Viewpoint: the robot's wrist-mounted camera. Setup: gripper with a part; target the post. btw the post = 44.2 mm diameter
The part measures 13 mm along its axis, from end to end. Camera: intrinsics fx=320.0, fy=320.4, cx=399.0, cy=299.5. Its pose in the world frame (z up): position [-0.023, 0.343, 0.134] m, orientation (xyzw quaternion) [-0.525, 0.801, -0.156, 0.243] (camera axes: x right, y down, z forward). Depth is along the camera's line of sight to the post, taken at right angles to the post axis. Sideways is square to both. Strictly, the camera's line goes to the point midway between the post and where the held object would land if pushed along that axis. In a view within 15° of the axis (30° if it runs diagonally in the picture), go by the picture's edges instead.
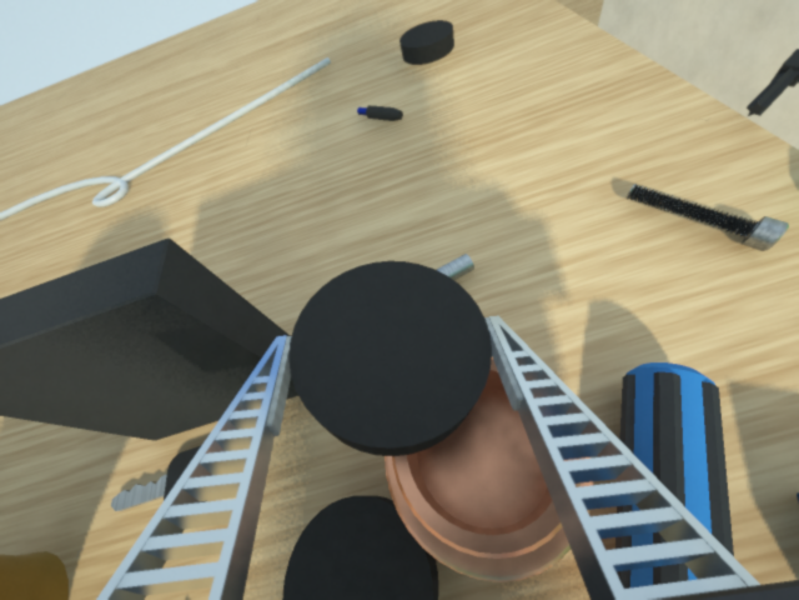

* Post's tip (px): (479, 441)
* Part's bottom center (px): (392, 360)
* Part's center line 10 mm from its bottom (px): (390, 344)
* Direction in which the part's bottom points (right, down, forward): [0.02, 0.54, 0.84]
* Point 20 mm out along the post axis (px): (477, 427)
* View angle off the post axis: 7°
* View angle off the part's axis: 22°
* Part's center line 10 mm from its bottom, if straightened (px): (382, 346)
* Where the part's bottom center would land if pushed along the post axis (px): (396, 366)
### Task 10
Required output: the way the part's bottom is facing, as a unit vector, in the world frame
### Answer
[0.05, 0.21, -0.98]
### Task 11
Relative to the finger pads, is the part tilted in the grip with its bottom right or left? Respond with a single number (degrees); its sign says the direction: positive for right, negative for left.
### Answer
0
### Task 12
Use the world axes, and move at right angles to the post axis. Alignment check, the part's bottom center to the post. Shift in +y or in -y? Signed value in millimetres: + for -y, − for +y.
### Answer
12.4
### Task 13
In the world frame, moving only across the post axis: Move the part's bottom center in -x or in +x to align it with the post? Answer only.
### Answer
-x
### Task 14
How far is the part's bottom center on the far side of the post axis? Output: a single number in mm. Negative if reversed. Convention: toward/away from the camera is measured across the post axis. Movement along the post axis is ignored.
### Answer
27.4
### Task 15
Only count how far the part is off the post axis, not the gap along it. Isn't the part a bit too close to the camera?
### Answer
No
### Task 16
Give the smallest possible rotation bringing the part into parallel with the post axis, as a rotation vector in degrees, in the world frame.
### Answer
[-12, 3, 0]
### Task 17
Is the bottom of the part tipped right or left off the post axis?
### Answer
Left
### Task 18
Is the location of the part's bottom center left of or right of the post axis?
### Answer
Left
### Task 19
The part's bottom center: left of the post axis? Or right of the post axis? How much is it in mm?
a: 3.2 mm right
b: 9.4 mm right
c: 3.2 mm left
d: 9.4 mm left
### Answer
d
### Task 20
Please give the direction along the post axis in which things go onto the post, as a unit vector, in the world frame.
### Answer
[0.00, 0.00, -1.00]
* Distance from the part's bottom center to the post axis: 28.9 mm
